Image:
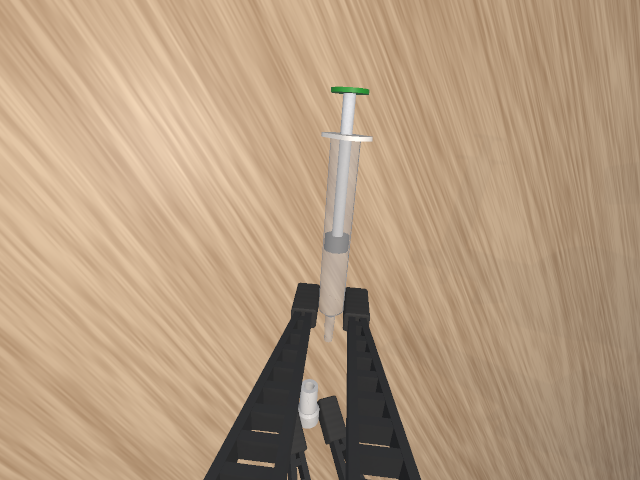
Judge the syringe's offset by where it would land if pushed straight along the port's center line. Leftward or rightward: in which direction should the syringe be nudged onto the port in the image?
Leftward
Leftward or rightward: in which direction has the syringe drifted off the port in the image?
Rightward
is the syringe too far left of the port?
no
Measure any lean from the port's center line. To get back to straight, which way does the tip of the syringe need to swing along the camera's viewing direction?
Away from the camera
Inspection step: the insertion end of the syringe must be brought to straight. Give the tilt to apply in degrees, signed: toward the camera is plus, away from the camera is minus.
-2.6°
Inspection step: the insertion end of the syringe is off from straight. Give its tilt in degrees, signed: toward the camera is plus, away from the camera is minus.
2.6°
